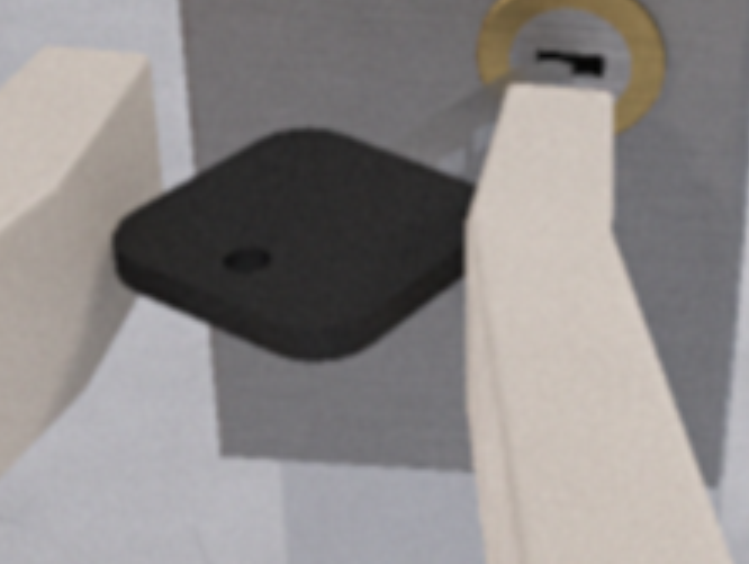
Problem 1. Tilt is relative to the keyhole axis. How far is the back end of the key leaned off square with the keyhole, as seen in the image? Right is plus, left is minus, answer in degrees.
-27°
